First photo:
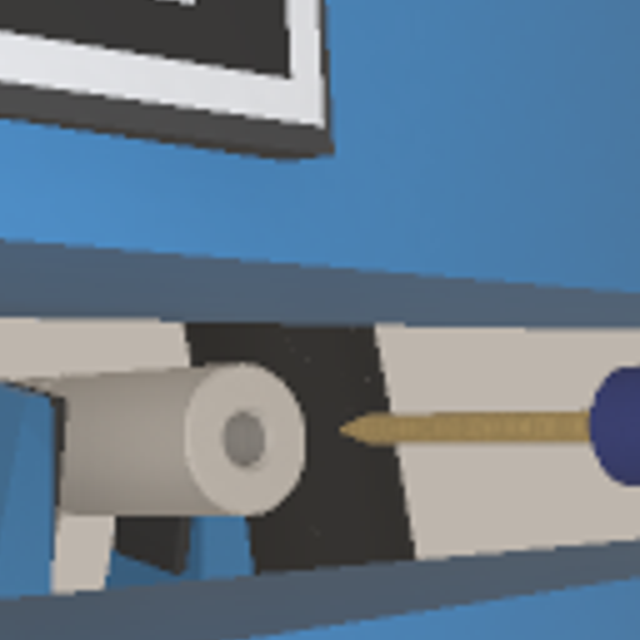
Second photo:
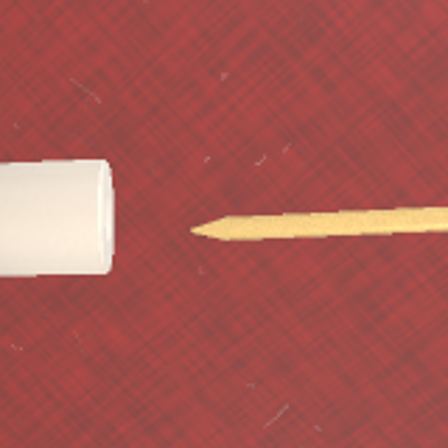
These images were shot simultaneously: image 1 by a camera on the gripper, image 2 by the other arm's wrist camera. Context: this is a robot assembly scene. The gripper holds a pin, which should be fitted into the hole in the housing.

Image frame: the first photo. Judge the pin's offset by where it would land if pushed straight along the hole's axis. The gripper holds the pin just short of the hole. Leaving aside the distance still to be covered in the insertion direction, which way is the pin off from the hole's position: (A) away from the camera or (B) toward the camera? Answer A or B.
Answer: A
